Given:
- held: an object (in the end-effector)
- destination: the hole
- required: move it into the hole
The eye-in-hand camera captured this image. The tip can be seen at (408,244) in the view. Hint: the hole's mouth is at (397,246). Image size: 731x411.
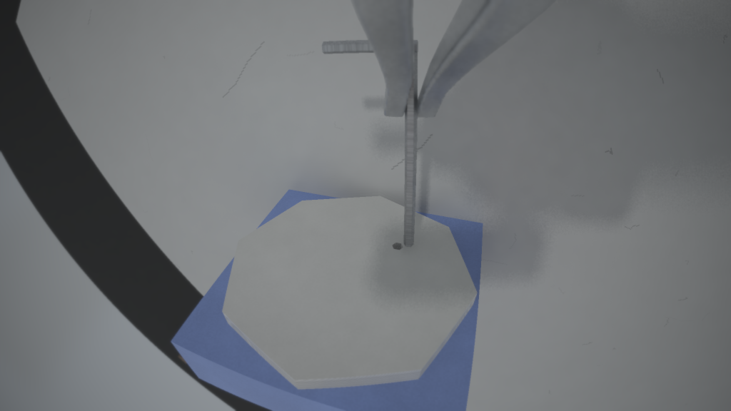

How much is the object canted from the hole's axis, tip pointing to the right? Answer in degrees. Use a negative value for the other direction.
3.3
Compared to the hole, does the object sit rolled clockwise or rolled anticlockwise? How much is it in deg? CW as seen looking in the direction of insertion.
Unclear from this view: probably between 20.0° clockwise and 15.0° anticlockwise. I'd look again from closer, or from another side.
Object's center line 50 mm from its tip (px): (411,124)
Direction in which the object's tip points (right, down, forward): [0.05, 0.81, 0.58]
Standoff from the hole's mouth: 2 mm
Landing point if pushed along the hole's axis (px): (408,247)
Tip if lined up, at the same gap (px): (397,242)
